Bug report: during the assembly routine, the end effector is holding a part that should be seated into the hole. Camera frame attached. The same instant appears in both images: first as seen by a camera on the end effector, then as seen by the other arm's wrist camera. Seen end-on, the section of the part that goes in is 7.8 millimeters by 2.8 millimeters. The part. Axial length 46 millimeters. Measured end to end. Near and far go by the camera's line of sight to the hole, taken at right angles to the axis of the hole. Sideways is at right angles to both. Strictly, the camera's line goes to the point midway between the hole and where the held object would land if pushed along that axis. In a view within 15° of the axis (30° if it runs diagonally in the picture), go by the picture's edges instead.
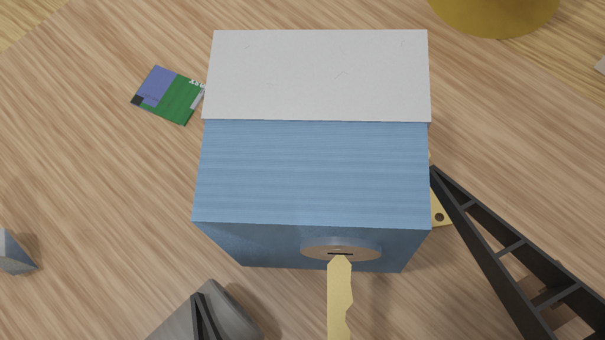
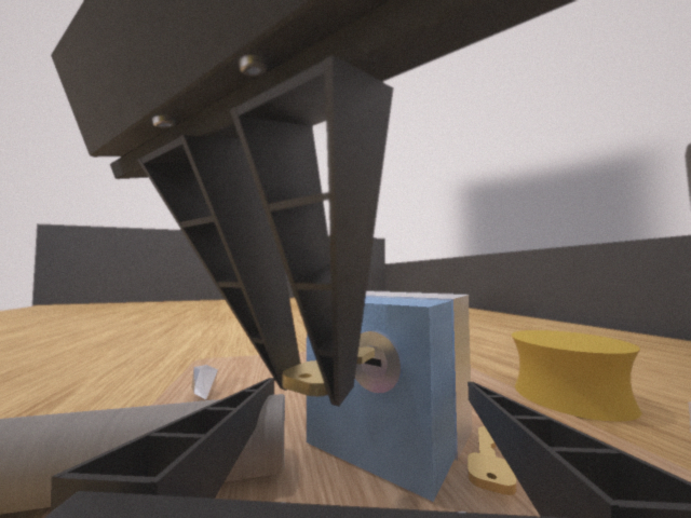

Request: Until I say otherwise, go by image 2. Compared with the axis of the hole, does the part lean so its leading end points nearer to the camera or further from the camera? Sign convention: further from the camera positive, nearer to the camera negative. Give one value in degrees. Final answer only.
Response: 2.0

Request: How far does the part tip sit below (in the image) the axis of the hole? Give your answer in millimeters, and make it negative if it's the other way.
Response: -4.6

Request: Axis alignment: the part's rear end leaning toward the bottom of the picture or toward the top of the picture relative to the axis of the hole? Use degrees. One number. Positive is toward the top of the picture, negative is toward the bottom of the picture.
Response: -1.2

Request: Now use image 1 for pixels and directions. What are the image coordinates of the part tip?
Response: (339, 255)

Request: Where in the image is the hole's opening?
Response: (340, 253)

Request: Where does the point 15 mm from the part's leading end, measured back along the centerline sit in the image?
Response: (340, 306)

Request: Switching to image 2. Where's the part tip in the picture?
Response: (370, 350)

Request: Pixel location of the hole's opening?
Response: (373, 361)

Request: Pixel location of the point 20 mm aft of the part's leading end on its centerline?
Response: (345, 362)

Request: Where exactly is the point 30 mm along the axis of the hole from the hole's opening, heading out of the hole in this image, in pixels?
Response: (329, 383)

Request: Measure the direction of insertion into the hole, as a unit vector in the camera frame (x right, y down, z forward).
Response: [0.58, 0.05, 0.81]

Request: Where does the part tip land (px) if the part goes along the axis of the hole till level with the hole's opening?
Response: (372, 349)

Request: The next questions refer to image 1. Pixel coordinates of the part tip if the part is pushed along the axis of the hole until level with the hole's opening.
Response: (340, 250)

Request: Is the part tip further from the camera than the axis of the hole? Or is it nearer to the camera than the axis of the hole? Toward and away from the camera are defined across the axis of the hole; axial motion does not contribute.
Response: nearer
